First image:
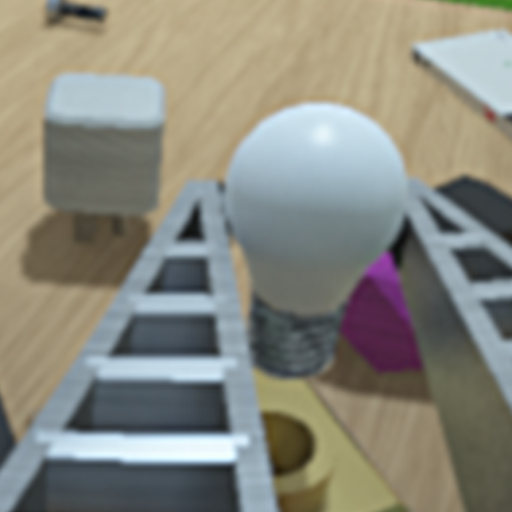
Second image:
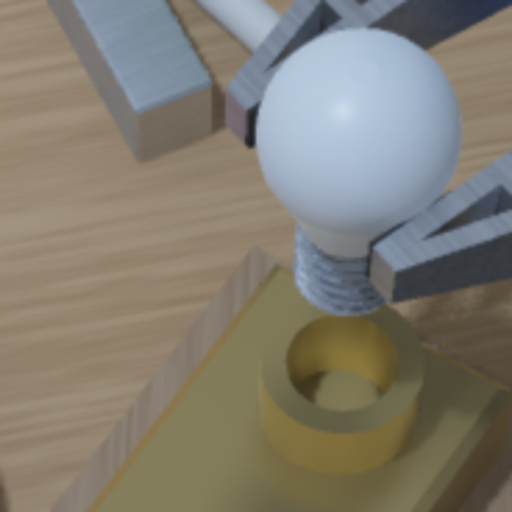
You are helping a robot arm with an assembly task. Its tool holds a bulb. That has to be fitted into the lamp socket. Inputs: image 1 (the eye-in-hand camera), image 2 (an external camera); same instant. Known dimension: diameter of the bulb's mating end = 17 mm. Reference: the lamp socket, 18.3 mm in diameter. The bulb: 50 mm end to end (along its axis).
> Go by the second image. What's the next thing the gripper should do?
It's lined up and straight, so guide it straight in.
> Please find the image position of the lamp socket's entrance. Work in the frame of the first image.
(270, 442)
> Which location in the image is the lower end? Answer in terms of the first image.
(288, 351)
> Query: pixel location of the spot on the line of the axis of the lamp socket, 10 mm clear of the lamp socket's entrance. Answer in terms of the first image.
(277, 410)
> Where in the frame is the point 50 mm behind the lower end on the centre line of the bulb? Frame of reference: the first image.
(326, 119)
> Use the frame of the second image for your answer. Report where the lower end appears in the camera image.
(347, 273)
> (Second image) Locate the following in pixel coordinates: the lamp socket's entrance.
(342, 362)
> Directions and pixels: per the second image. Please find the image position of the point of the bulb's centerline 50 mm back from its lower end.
(363, 72)
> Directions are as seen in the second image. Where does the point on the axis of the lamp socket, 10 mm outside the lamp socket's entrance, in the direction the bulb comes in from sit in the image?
(344, 328)
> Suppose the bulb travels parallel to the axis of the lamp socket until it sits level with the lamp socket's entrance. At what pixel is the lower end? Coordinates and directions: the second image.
(340, 363)
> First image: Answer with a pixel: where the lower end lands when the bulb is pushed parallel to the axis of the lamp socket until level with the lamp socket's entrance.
(270, 441)
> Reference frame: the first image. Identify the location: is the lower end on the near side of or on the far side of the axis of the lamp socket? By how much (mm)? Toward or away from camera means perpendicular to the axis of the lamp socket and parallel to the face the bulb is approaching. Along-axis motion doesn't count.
Far side, 0.3 mm
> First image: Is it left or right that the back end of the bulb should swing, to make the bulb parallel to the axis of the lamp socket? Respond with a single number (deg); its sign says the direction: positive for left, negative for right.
0
